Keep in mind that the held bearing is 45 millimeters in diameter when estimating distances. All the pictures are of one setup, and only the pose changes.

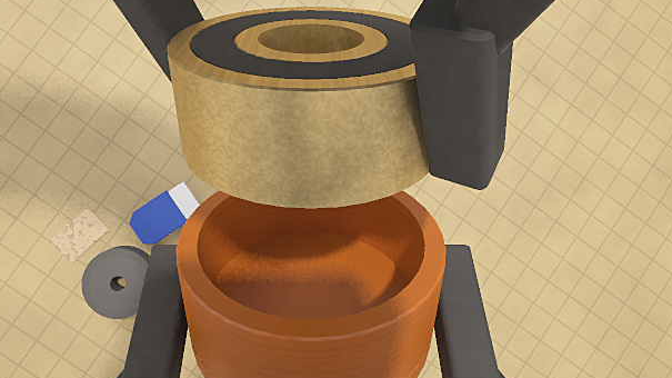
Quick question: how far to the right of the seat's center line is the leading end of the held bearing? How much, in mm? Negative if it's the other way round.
0.0
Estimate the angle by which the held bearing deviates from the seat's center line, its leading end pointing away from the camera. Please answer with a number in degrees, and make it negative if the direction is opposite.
0
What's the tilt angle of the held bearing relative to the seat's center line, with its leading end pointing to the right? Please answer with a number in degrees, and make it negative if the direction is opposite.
0

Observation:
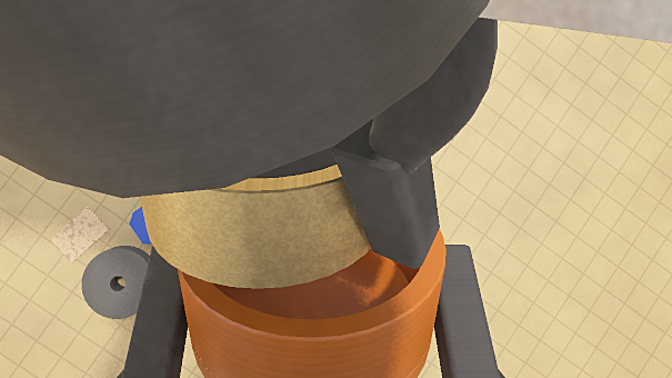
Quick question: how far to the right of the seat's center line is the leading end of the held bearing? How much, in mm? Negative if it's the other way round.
-8.2
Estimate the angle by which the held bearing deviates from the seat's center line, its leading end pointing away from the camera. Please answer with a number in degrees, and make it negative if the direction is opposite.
0
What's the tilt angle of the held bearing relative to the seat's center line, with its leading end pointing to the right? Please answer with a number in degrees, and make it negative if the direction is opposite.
0

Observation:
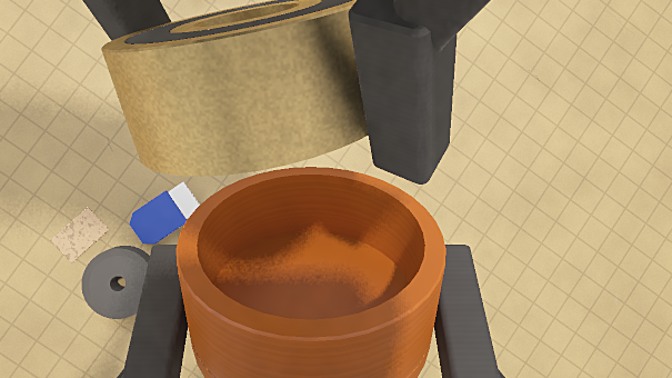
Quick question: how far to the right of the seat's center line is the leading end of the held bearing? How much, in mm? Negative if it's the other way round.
-7.2
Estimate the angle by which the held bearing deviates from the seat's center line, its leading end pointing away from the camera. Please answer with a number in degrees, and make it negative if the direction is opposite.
-8
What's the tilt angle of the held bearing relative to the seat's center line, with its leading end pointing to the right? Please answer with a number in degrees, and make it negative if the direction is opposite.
+10

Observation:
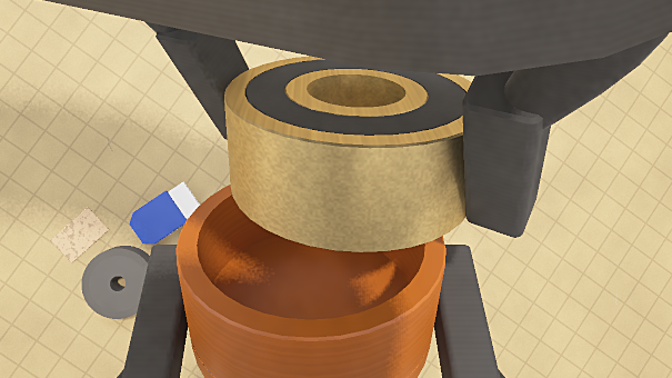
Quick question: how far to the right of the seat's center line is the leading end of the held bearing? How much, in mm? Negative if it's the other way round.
+7.4
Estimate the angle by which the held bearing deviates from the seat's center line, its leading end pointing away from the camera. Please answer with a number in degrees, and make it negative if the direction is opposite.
-2
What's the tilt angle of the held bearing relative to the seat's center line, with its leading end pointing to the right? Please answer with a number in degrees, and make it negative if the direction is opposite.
-1

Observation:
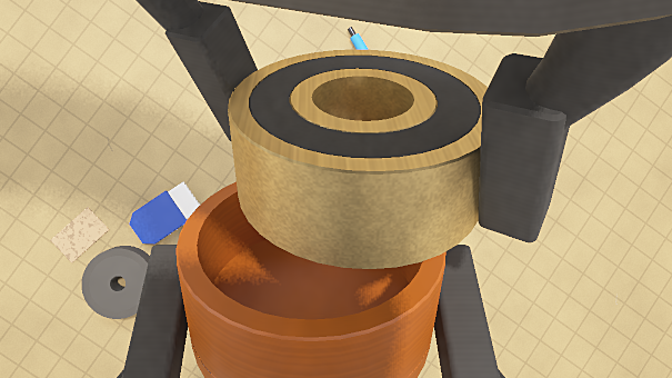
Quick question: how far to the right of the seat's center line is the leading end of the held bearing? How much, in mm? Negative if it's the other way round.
+8.9
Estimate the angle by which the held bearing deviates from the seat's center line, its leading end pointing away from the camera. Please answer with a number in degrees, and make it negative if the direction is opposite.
+3
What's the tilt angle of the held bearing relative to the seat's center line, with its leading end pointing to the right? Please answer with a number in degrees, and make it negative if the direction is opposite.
0

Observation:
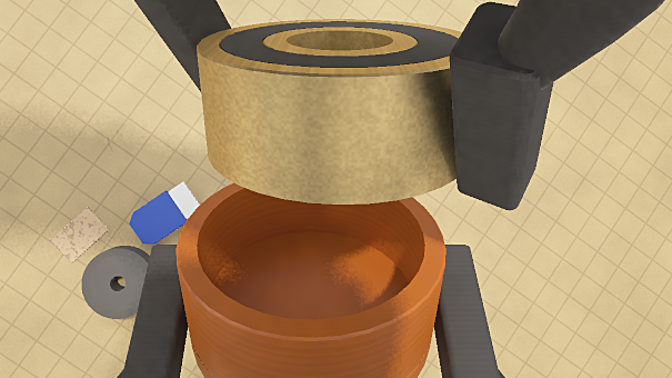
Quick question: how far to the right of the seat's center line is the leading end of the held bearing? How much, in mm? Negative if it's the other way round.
+4.7
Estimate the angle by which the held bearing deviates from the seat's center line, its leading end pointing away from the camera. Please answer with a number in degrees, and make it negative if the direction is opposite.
-5
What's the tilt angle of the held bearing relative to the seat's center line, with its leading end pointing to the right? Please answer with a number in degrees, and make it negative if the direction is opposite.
+1

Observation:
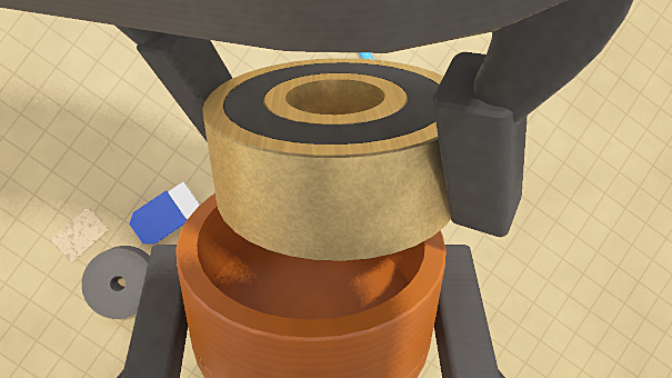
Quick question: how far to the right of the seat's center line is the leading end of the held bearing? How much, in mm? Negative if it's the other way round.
+4.7
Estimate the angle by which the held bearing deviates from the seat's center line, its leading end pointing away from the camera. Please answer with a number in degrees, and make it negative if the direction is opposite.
-2
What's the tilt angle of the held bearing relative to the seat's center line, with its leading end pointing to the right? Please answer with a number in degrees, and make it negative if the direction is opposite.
+2

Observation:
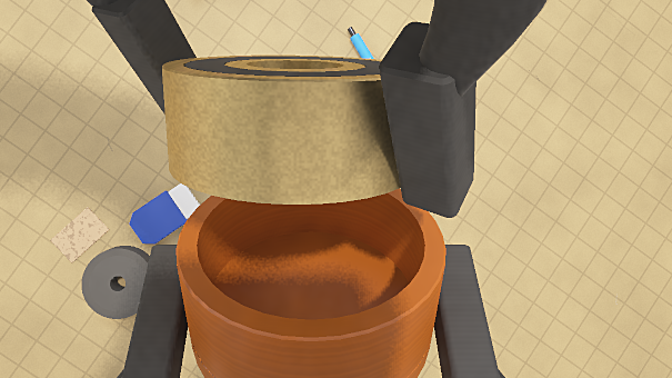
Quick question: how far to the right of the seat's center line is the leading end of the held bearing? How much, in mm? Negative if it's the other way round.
-3.1
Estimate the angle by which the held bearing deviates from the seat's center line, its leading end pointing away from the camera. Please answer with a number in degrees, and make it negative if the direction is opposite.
-14
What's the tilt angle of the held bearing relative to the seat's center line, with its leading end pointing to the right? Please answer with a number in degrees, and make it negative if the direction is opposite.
-1
